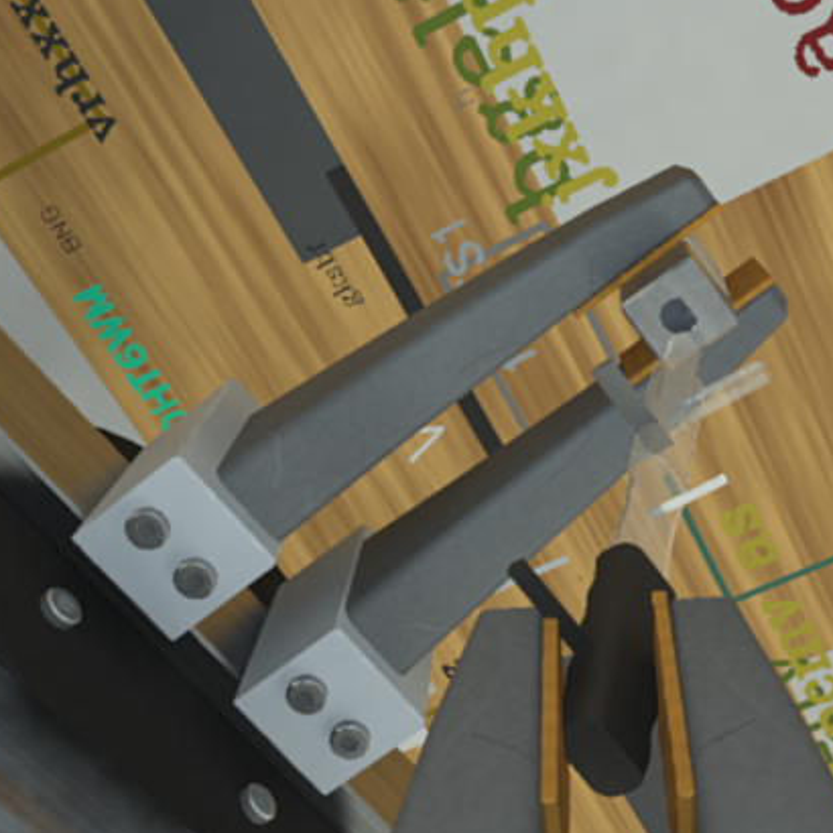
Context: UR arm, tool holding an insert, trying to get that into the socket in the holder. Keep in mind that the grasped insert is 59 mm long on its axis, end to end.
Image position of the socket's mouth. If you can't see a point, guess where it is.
(679, 316)

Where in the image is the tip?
(685, 346)

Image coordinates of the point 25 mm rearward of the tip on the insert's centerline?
(658, 475)

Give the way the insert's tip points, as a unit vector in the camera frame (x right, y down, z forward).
[0.21, -0.52, 0.83]

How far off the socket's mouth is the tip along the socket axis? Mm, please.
11.0 mm

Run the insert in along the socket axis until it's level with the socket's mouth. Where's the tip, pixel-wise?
(679, 315)

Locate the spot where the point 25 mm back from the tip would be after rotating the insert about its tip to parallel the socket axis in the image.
(703, 439)

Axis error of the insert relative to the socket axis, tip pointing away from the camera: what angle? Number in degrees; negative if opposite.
-6.2

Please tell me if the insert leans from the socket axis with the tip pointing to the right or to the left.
Right

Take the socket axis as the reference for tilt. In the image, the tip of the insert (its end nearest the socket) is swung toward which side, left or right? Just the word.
right

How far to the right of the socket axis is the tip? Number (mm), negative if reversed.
0.1
